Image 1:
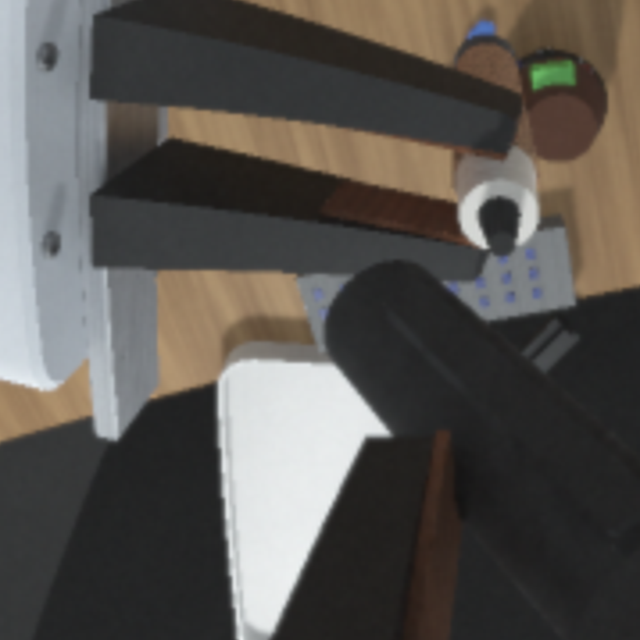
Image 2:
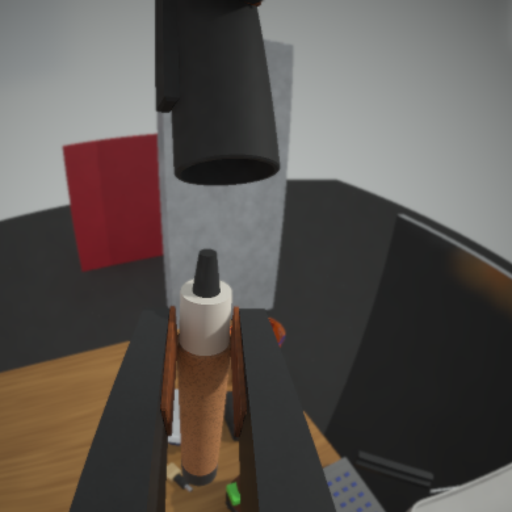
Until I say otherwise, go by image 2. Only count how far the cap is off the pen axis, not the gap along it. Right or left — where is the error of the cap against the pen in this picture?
Right
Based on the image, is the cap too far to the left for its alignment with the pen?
No
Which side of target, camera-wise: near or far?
Near.
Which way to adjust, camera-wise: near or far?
Far.
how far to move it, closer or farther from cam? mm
farther, 16.0 mm
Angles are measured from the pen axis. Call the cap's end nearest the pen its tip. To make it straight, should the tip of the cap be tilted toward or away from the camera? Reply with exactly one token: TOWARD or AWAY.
AWAY
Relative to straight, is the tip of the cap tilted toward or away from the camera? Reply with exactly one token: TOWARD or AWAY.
TOWARD
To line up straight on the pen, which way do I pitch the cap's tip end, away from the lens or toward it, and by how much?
Away from the lens, 28°
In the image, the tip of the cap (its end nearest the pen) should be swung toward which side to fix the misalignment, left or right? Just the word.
left
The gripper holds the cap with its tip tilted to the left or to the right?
The tip is tilted to the right.
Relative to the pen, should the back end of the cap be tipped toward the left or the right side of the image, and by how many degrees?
Toward the right side, 7 degrees
